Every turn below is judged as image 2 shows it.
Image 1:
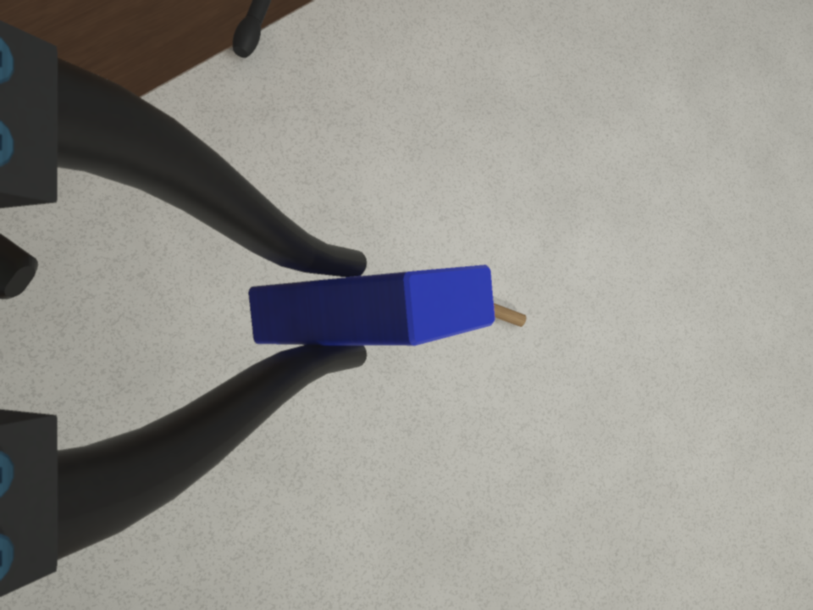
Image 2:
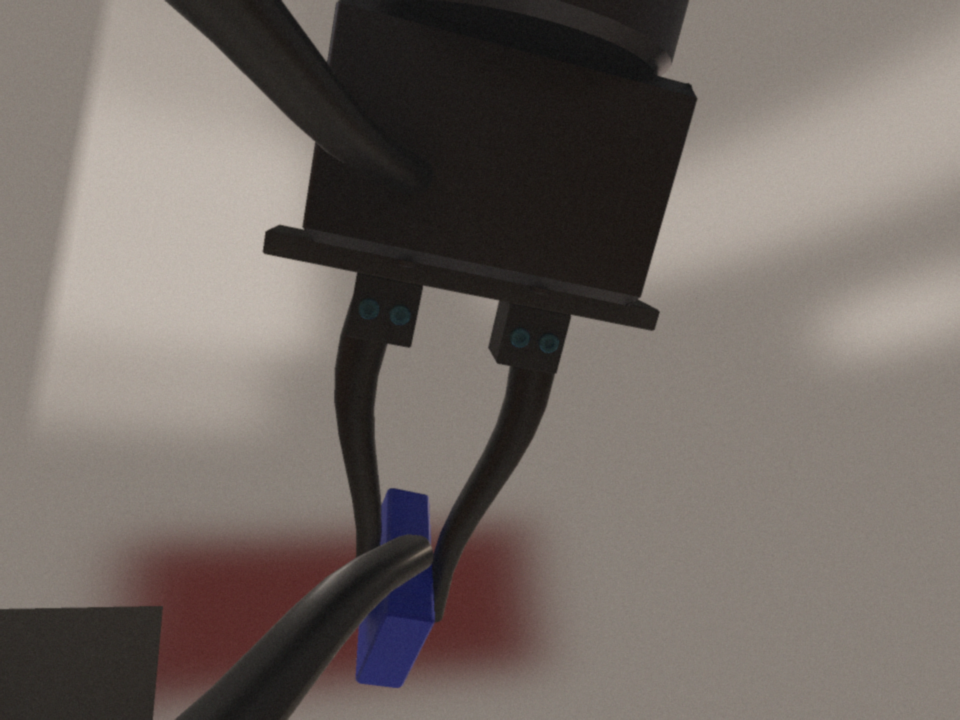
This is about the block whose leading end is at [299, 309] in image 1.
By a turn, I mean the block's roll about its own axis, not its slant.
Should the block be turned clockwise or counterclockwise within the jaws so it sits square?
counterclockwise
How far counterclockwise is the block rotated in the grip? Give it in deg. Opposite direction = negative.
-6
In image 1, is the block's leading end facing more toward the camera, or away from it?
away
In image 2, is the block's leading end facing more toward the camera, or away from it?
toward
